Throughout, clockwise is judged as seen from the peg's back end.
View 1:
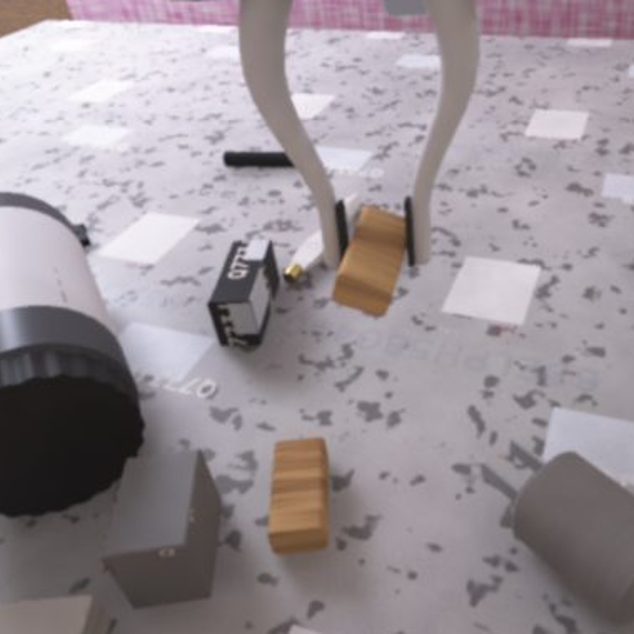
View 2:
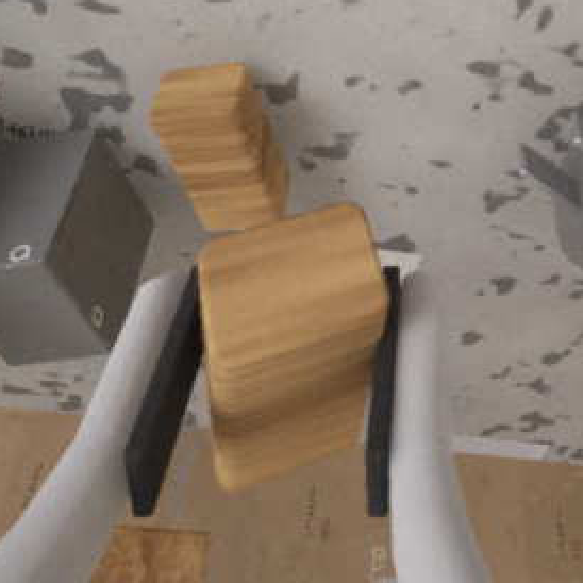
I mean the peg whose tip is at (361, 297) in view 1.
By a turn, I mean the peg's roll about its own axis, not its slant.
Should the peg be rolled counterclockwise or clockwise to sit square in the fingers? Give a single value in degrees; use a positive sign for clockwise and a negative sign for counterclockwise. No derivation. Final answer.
20.4

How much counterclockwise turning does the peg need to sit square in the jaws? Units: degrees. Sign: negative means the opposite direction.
-20.4
